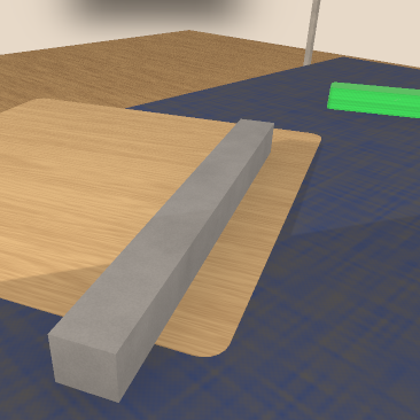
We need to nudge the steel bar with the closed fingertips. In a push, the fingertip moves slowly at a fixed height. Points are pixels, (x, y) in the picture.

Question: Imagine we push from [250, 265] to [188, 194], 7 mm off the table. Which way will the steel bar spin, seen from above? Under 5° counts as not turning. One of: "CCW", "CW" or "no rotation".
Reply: no rotation
